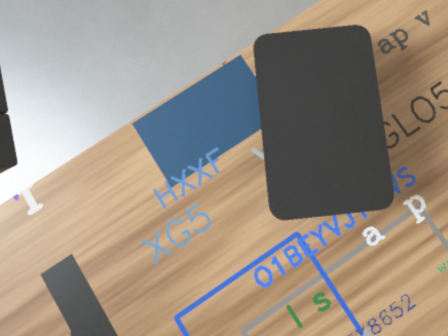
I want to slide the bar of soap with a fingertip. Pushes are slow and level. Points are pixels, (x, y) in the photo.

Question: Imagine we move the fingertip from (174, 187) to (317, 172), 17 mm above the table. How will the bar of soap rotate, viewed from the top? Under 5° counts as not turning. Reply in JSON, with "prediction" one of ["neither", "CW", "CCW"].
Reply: {"prediction": "CCW"}

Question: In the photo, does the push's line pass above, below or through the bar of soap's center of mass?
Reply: Below it

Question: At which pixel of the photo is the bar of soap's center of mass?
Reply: (318, 122)

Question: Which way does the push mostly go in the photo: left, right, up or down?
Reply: right
